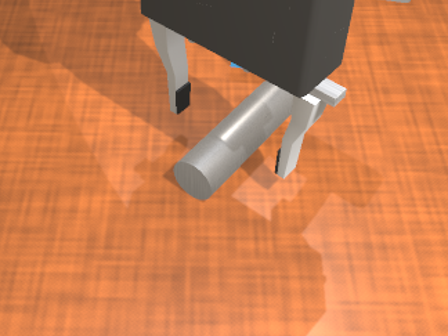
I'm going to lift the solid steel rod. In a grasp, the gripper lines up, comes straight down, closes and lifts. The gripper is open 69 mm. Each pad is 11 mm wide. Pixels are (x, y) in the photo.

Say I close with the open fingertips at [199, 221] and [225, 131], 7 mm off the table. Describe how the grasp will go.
A finger hits the solid steel rod on the way in.
